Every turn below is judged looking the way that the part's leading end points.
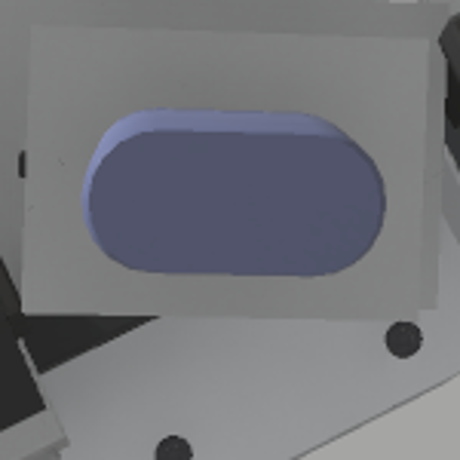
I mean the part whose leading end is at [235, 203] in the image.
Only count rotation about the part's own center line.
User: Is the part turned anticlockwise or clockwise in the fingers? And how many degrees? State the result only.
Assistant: 26° anticlockwise
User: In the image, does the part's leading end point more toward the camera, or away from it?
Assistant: Toward
